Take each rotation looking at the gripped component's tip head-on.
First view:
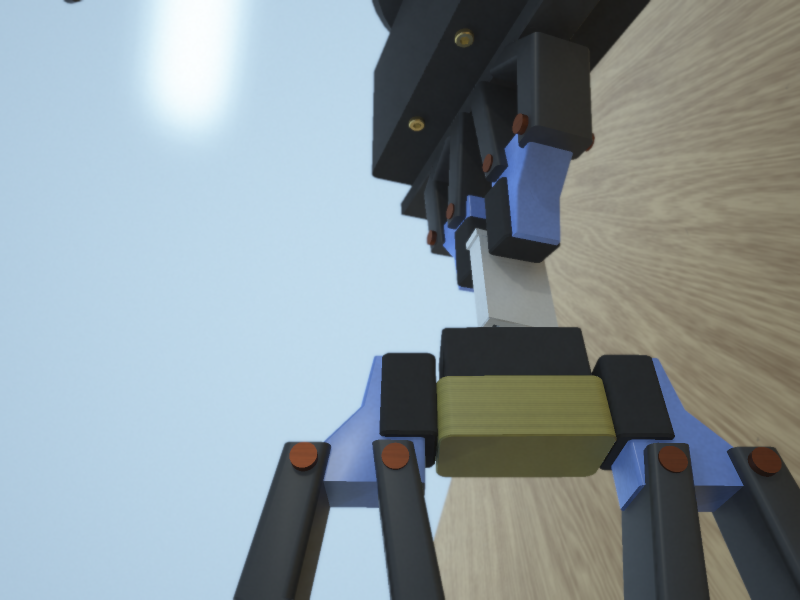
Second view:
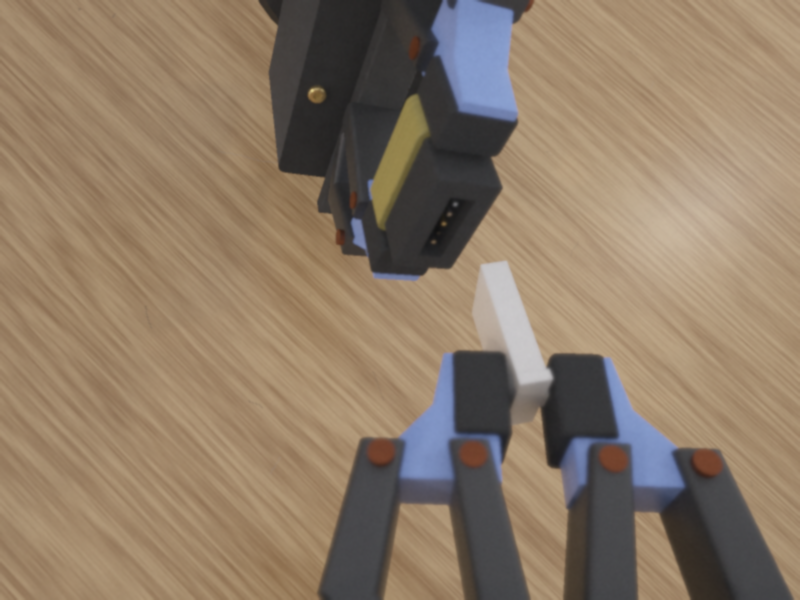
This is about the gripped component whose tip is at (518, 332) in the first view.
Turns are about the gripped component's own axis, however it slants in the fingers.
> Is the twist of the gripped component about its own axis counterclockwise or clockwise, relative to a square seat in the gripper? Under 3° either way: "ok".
ok
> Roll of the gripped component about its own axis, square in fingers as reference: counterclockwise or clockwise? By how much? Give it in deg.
counterclockwise, 1°
